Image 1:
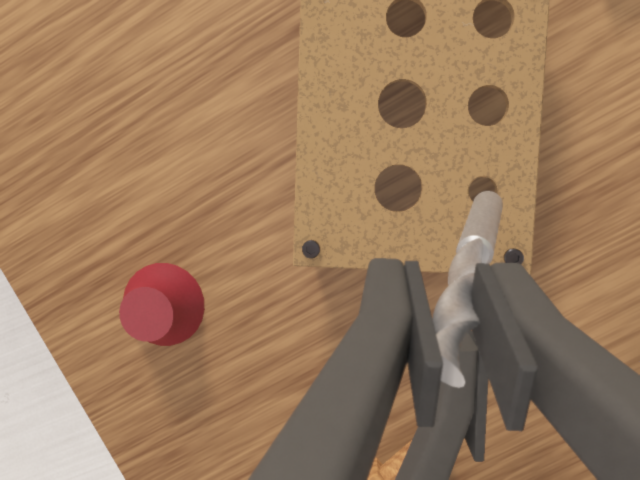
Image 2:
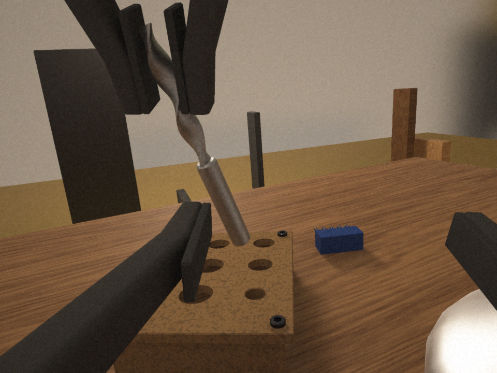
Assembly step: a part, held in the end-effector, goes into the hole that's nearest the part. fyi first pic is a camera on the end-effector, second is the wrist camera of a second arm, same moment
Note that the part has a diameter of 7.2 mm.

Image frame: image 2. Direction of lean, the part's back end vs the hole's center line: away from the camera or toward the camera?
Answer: toward

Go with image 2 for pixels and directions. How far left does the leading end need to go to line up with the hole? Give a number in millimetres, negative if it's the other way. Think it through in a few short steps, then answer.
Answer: Leading end at [242, 241], hole at [255, 293]
Gap along the axis ≈ 24.2 mm
Pushed straight in, it lands at [246, 297]
Its miss has a component of 8.7 px left
Scale that way ≈ 2.53 px/mm
Offset = 8.7 / 2.53 = 3.4 mm
=> -3.4

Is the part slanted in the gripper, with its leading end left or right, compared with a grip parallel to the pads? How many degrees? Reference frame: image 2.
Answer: 17 deg right

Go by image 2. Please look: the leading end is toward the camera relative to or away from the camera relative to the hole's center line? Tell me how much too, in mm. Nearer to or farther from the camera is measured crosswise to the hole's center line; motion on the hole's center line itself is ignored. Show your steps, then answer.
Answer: Leading end at [242, 241], hole at [255, 293]
Gap along the axis ≈ 24.2 mm
Pushed straight in, it lands at [246, 297]
Its miss has a component of 3.6 px toward the camera
Scale that way ≈ 1.4 px/mm
Offset = 3.6 / 1.4 = 2.6 mm
=> 2.6 mm toward

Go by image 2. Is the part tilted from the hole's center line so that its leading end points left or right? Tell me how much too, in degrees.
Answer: 16 deg right

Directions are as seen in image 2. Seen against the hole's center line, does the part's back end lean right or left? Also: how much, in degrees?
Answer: 16 deg left
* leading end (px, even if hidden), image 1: [488, 204]
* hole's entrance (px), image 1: [483, 191]
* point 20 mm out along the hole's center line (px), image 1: [497, 191]
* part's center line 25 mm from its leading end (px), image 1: [478, 237]
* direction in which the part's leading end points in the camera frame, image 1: [0.33, -0.34, 0.88]
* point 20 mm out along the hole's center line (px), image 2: [251, 247]
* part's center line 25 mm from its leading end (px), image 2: [216, 185]
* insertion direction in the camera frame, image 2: [0.07, 0.96, 0.28]
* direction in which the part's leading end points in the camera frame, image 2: [0.33, 0.81, 0.48]
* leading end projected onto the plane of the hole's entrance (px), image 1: [471, 201]

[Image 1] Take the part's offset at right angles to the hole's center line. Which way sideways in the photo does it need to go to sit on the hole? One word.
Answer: right

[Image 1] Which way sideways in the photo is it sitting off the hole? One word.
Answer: left

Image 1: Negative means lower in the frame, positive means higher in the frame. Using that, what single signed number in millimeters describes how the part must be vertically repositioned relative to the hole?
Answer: +3.0 mm
